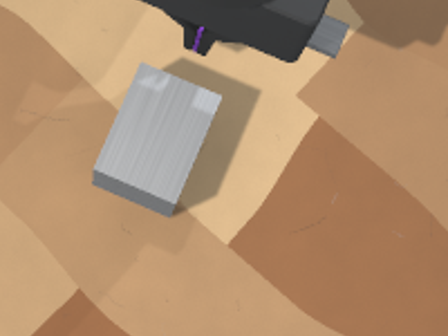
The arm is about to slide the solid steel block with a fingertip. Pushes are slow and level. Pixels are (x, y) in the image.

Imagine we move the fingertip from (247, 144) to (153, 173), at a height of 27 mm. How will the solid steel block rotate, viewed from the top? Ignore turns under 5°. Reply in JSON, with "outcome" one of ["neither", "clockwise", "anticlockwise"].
{"outcome": "clockwise"}
